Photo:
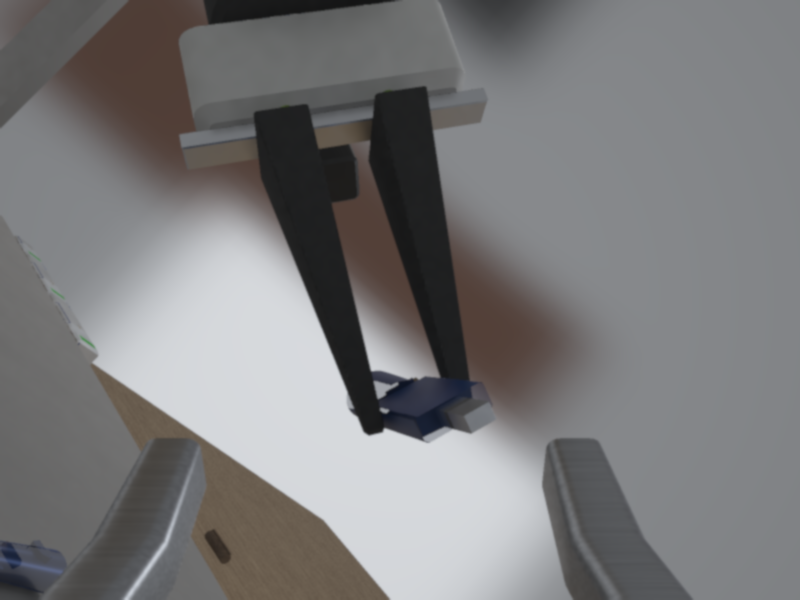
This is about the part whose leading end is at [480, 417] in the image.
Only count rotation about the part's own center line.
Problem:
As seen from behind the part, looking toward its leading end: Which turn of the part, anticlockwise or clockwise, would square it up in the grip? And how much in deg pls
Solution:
Anticlockwise, 14°
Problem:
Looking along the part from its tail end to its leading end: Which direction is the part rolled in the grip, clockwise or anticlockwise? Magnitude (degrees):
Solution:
Clockwise, 14°
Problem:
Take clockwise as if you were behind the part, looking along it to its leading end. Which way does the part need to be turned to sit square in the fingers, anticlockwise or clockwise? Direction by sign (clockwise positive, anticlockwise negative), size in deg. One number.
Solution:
-14
